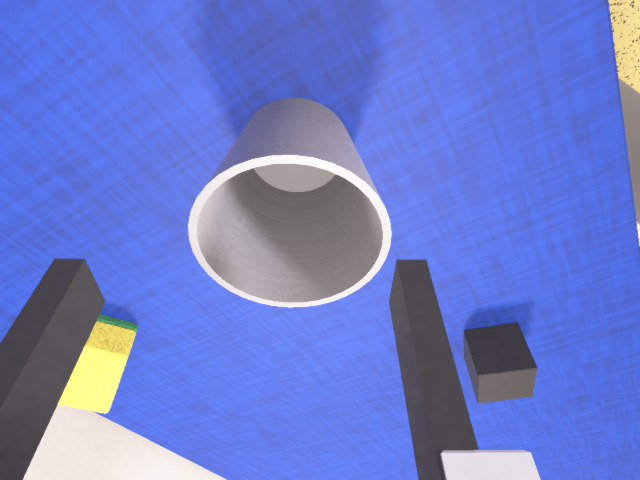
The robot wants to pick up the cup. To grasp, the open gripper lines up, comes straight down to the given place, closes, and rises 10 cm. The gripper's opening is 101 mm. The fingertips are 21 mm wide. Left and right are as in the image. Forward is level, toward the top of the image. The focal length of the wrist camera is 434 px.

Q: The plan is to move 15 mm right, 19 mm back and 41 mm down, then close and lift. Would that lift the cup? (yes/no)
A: yes
